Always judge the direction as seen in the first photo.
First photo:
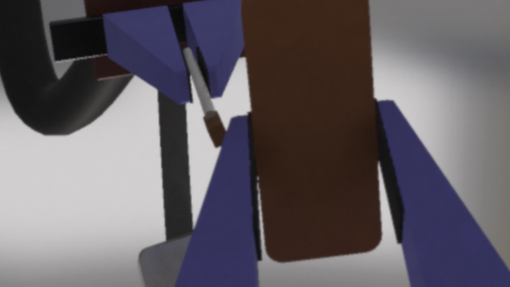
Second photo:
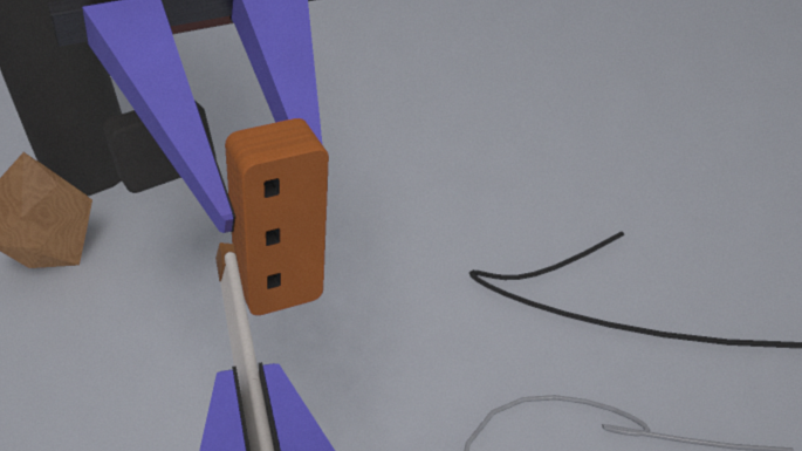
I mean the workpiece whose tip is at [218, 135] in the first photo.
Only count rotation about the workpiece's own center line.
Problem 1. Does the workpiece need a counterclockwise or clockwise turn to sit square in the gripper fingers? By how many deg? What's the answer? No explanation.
16.8 degrees clockwise
